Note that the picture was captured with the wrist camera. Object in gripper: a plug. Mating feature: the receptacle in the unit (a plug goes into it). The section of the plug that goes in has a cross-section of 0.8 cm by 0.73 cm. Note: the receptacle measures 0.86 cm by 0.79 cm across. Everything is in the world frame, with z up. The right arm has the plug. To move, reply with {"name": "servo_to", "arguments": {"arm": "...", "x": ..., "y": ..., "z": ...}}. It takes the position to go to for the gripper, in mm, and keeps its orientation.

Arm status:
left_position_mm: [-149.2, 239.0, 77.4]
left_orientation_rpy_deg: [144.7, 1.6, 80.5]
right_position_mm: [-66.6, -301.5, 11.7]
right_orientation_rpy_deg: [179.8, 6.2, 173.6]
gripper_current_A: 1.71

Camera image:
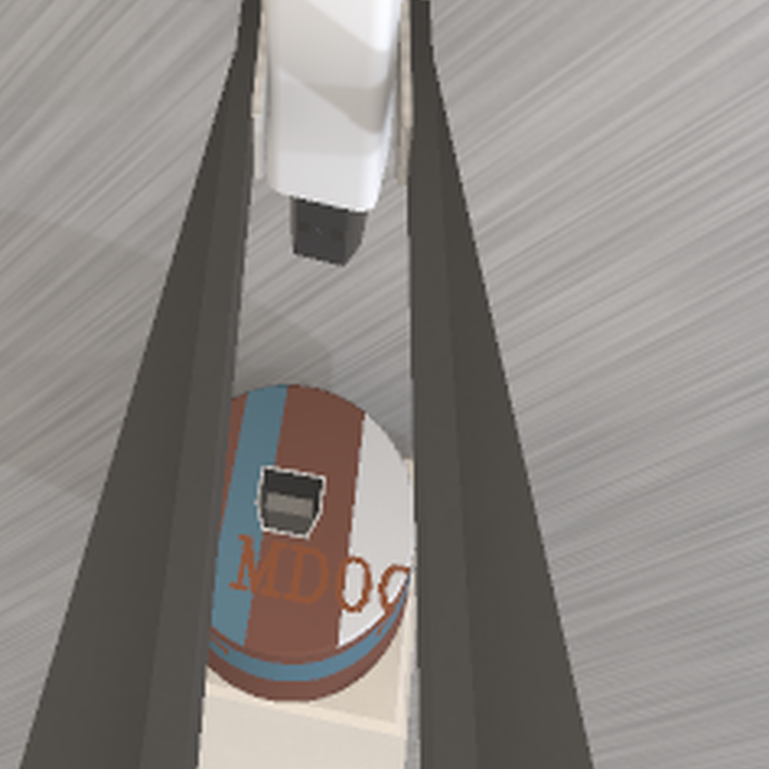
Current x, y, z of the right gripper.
[-66.6, -301.5, 11.7]
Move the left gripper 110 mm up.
{"name": "servo_to", "arguments": {"arm": "left", "x": -149.2, "y": 239.0, "z": 187.4}}
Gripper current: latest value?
1.71 A
